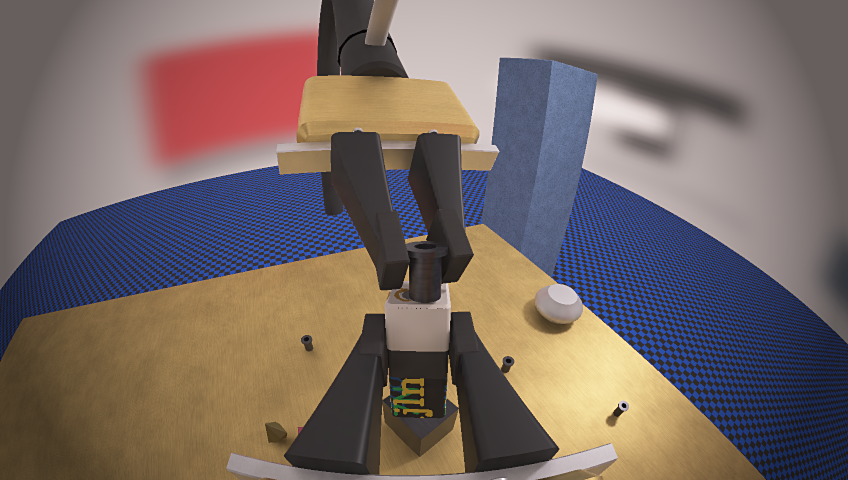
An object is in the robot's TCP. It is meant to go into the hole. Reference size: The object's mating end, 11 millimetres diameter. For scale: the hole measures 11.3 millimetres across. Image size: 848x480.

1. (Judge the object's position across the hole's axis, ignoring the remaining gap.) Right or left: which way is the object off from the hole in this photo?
It's off to the right.

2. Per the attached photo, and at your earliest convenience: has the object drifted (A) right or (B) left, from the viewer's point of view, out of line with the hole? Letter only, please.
A

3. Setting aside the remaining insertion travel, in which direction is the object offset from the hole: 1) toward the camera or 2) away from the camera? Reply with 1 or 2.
1

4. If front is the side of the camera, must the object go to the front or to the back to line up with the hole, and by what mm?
To the back, 5.6 mm.
